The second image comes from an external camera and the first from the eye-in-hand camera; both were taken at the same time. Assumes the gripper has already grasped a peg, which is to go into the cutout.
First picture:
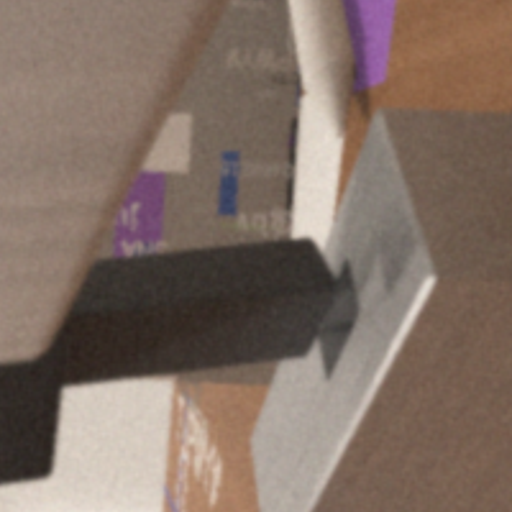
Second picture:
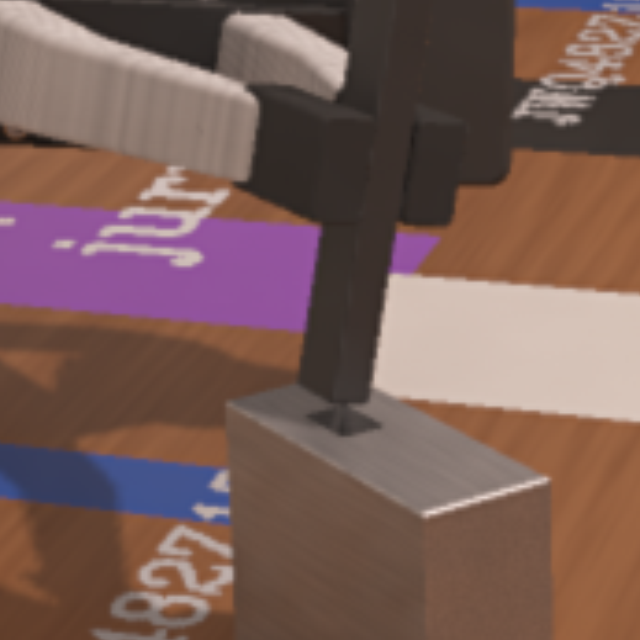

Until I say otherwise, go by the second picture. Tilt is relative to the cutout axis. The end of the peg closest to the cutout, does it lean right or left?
It leans left.
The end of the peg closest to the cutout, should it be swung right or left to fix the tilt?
It should be swung right.
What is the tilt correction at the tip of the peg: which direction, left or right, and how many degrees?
Right, 10.5°
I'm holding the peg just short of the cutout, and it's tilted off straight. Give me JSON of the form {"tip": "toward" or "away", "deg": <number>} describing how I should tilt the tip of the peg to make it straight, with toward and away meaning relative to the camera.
{"tip": "away", "deg": 8.3}
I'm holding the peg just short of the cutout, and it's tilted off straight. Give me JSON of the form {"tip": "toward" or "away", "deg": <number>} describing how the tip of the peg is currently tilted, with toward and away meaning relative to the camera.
{"tip": "toward", "deg": 8.3}
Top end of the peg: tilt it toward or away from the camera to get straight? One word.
toward
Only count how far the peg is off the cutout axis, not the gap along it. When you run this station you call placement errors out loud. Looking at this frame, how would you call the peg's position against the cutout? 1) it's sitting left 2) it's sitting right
1
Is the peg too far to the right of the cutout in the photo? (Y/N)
N
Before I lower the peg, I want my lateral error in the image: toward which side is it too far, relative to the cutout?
The left.
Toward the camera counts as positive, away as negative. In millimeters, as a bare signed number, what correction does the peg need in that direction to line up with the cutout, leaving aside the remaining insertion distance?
3
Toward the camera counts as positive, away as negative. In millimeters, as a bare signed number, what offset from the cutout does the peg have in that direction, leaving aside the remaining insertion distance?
-3
